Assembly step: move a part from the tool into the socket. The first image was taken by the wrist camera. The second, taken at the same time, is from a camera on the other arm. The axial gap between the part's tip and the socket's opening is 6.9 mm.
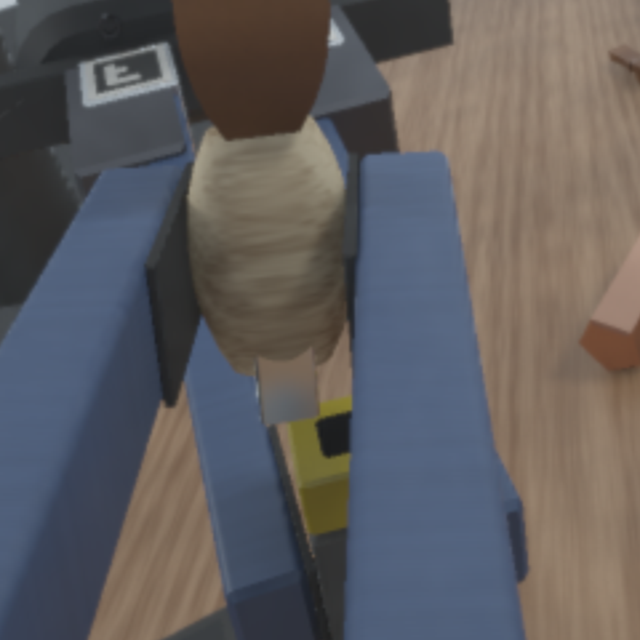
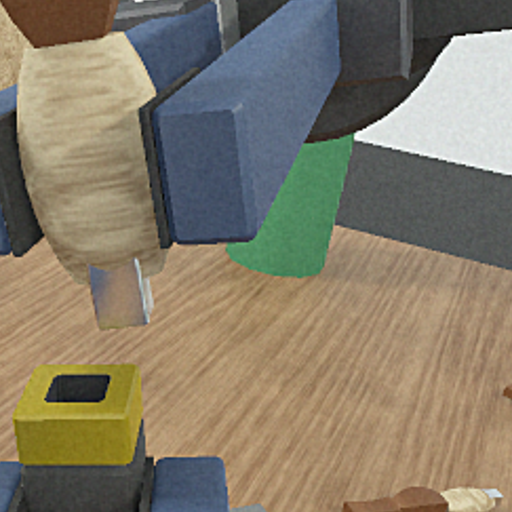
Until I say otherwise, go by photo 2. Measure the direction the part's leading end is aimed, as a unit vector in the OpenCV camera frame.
[0.15, 0.88, 0.45]

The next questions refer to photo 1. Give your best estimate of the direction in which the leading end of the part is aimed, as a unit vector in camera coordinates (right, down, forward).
[0.07, 0.95, 0.30]

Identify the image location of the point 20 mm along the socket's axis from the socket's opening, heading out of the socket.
(314, 256)

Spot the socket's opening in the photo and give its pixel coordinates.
(350, 431)

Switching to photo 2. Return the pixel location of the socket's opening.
(78, 388)

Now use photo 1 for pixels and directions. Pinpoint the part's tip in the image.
(287, 404)

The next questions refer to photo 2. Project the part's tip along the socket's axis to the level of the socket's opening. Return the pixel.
(130, 374)

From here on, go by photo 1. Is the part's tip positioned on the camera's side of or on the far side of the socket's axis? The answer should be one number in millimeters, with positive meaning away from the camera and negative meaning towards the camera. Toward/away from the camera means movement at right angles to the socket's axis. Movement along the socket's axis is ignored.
-3.2

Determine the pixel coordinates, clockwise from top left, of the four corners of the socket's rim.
(314, 419), (375, 404), (387, 443), (323, 459)

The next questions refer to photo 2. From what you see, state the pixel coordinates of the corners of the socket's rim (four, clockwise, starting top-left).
(55, 374), (111, 374), (103, 402), (43, 402)

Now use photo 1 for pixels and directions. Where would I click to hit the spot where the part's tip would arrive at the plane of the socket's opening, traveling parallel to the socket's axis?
(301, 464)

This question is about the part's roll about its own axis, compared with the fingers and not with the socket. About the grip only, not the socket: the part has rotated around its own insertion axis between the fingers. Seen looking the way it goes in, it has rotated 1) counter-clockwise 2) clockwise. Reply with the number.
1

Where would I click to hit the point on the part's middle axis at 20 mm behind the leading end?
(268, 213)

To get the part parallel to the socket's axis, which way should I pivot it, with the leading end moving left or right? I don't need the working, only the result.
Right

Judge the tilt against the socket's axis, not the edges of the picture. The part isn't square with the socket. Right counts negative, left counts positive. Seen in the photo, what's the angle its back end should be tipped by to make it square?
5.8°

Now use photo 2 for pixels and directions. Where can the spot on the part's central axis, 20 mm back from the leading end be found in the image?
(91, 130)

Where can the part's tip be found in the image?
(126, 317)
